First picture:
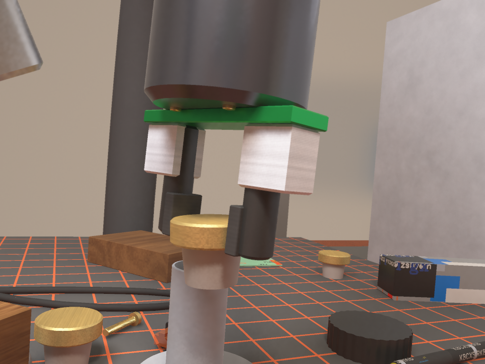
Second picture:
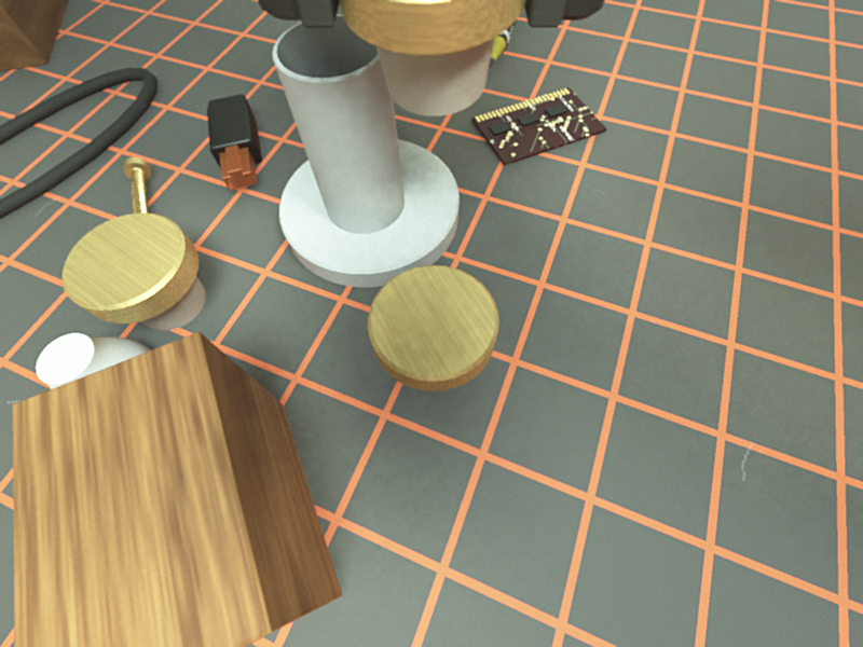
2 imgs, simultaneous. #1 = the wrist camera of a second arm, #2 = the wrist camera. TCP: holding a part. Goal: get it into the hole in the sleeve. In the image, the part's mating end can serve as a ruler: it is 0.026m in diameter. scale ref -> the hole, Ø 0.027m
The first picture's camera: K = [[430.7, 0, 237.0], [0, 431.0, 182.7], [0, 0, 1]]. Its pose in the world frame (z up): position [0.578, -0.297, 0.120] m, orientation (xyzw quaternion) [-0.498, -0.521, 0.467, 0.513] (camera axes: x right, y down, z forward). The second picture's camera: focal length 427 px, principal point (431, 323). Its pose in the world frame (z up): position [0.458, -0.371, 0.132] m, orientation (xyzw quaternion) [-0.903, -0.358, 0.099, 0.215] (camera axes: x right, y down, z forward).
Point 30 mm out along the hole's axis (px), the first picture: (204, 207)
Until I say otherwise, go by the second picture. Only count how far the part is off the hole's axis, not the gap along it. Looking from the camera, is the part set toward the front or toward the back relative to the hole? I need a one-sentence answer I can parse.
It is set toward the front.
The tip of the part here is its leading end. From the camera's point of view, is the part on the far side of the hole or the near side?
The near side
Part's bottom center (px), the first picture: (211, 281)
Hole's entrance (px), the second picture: (329, 45)
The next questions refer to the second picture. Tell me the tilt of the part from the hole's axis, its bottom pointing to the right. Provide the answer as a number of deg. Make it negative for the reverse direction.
2
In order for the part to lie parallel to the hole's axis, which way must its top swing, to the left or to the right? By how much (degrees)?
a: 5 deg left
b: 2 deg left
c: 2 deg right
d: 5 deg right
c
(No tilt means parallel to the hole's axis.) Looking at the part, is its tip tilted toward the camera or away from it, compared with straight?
away
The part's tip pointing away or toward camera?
away
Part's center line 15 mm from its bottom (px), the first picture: (211, 247)
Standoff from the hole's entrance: 0.8 mm
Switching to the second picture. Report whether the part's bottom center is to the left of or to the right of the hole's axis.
Right
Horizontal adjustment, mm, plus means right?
-25.0 mm
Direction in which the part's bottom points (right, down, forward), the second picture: [0.05, 0.42, 0.91]
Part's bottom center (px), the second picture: (436, 81)
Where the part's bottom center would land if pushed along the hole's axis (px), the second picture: (436, 84)
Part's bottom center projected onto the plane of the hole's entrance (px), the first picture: (211, 283)
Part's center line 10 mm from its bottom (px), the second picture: (434, 38)
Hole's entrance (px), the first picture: (200, 265)
